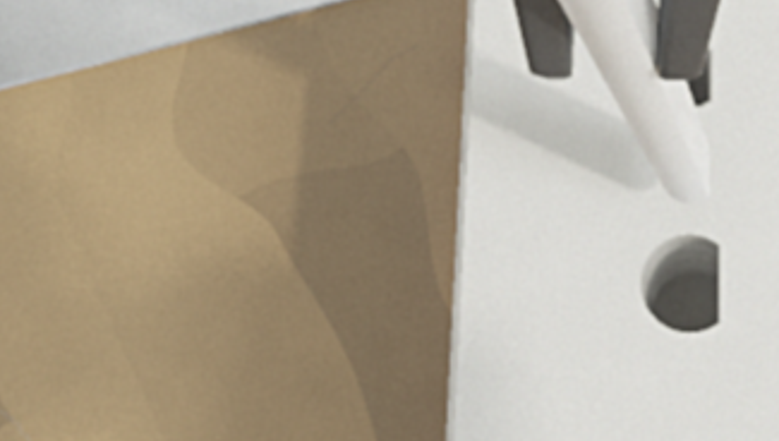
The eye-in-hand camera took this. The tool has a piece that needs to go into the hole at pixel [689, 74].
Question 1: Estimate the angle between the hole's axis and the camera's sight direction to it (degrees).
17°
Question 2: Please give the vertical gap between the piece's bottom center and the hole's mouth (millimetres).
8.5 mm
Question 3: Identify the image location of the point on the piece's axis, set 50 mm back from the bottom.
(632, 42)
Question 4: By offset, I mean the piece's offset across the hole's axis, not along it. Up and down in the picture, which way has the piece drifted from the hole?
Down
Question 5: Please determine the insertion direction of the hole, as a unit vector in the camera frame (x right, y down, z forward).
[0.07, 0.33, 0.94]
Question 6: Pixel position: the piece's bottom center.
(691, 172)
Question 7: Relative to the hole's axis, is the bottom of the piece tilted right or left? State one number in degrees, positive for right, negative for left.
4
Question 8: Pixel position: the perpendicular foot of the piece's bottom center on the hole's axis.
(687, 54)
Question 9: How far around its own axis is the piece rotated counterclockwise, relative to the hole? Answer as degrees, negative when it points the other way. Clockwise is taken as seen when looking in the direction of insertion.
0
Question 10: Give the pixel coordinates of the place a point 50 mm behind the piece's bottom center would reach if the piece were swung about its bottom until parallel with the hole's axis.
(677, 38)
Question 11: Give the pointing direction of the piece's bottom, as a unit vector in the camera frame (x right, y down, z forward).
[0.14, 0.32, 0.94]
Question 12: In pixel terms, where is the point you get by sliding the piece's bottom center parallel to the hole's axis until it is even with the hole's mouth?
(693, 188)
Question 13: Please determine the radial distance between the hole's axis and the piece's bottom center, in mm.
14.5 mm
